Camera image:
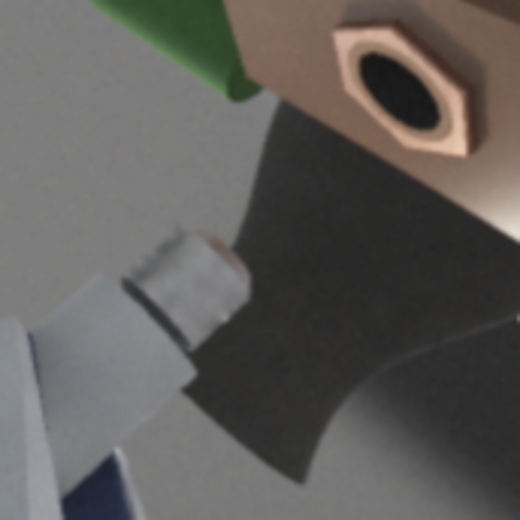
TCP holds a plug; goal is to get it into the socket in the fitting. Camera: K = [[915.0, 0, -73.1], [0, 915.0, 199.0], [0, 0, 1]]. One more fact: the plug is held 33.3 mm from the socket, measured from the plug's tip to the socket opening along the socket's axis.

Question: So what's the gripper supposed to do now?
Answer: Tilt the plug's tail end 3° up in the image, pivoting on its tip. Shift the plug 1.8 mm up in the image and 1.7 mm away from the camera. Then push it straight in.

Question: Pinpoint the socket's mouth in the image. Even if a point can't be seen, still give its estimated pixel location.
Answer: (397, 92)

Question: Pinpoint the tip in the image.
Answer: (222, 252)

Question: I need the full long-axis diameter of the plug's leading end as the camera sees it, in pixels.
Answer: 71 px

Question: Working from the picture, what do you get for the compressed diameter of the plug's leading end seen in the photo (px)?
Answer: 15 px

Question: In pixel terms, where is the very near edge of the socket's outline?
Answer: (417, 75)

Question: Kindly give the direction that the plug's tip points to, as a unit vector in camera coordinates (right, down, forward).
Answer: [0.74, -0.67, 0.02]

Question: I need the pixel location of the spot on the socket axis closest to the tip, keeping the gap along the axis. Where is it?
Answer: (210, 243)

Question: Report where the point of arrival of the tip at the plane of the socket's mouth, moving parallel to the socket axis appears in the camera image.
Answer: (412, 97)
